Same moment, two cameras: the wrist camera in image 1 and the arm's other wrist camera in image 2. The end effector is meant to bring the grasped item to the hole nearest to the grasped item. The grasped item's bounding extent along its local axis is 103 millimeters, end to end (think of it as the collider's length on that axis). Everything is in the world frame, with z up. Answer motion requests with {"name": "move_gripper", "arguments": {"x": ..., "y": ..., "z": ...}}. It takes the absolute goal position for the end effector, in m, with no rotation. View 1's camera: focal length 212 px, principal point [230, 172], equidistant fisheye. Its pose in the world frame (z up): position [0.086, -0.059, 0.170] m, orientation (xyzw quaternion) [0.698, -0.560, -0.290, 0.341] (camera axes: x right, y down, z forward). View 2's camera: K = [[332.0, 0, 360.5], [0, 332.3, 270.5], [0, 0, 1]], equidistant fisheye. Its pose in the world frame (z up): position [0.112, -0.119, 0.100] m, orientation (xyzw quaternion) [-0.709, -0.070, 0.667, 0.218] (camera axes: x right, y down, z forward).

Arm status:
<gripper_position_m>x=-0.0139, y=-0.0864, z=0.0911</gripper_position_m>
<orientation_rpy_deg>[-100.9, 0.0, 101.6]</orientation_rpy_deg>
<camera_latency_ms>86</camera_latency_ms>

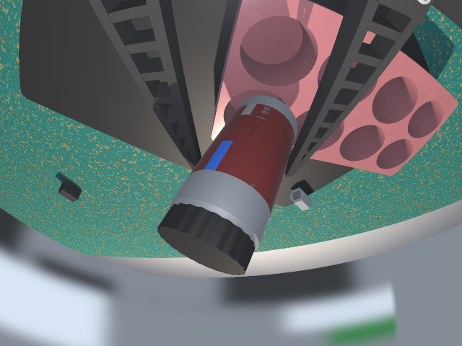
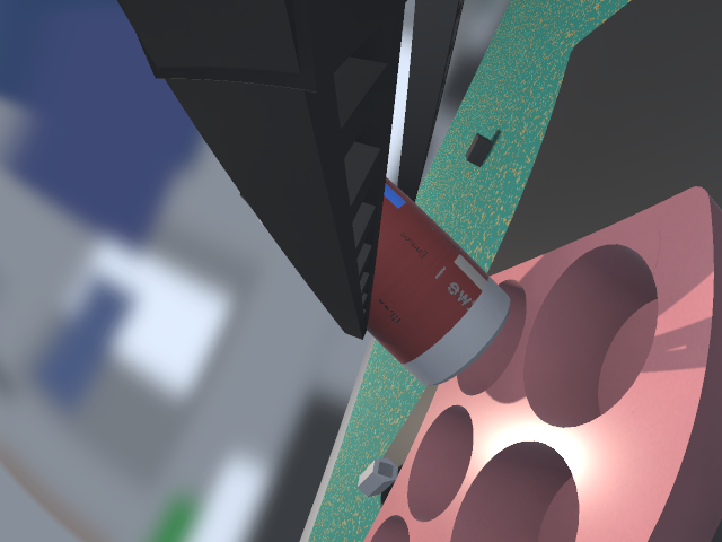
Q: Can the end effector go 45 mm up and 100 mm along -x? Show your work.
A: Now at x=-0.0139, y=-0.0864, z=0.0911
Move by x=-0.1000, y=0.0000, z=0.0450
x: -0.0139 - 0.1000 = -0.1139
y: -0.0864 + 0.0000 = -0.0864
z: 0.0911 + 0.0450 = 0.1361
Answer: {"name": "move_gripper", "arguments": {"x": -0.1139, "y": -0.0864, "z": 0.1361}}

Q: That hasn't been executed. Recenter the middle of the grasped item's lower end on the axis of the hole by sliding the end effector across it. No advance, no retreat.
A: {"name": "move_gripper", "arguments": {"x": -0.0181, "y": -0.0802, "z": 0.0911}}
